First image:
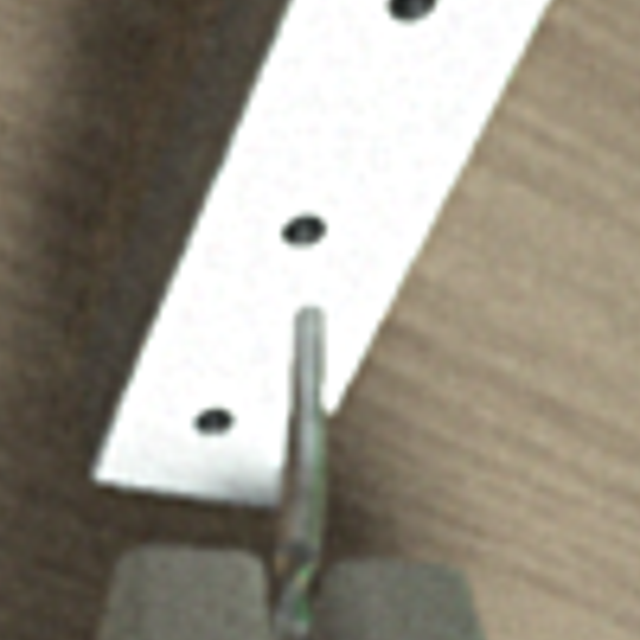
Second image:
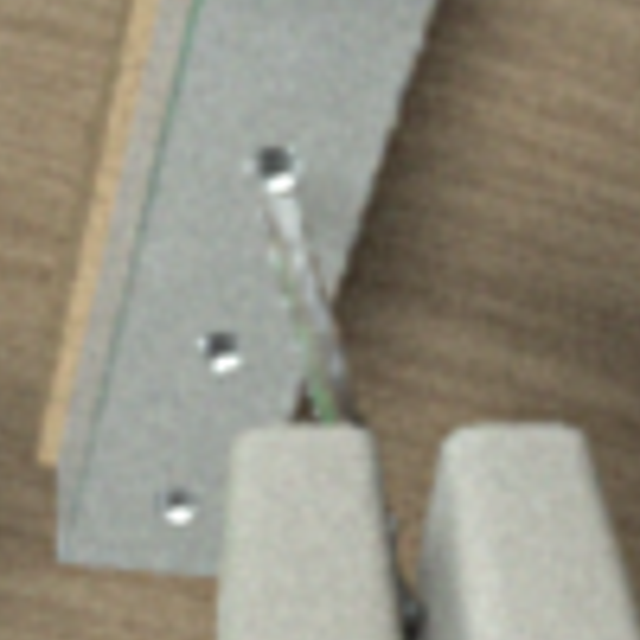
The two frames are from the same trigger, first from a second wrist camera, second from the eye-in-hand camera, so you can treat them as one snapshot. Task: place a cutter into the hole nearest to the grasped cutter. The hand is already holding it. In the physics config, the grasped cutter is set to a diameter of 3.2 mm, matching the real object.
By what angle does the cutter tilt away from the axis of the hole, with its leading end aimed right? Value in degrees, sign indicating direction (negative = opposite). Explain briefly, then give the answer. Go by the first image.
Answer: Leading end at (310, 313)
30 mm back along its center line: (294, 611)
If it were straight, that would be at (356, 611)
The difference has a component of 61.8 px left
At about 14.94 px/mm, that's 61.8 / 14.94 = 4.1 mm
Its tail end leans asin(4.1 / 30) = 8° that way, so its leading end points right
So: 8

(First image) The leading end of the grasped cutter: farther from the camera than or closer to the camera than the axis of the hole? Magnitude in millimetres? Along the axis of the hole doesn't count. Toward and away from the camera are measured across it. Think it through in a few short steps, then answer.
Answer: The first image: leading end at (310, 313), hole at (303, 231)
The second image: leading end at (279, 210), hole at (274, 167)
Let g be the gap along the axis, d the offset away from the first image's camera, and s the offset to the right in the first image
s ≈ -0.5 mm
In the first image it looks 6.2 mm out along the axis: 0.65 g + 0.76 d = 6.2
In the second image it looks 3.3 mm out along the axis: 0.66 g - 0.74 d + 0.15 s = 3.3
Solving: g = 7.3 mm, d = 1.9 mm
So: Farther, 1.9 mm

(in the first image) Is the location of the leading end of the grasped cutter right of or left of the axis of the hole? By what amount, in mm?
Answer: Left, 0.5 mm
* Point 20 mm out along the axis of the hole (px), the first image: (332, 411)
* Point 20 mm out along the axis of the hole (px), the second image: (290, 346)
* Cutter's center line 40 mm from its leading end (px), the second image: (401, 609)
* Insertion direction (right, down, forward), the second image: [0.00, -0.78, 0.62]
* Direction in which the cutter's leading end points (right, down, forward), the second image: [-0.14, -0.76, 0.63]
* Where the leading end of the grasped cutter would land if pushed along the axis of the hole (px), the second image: (274, 148)
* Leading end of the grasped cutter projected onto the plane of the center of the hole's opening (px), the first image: (300, 251)
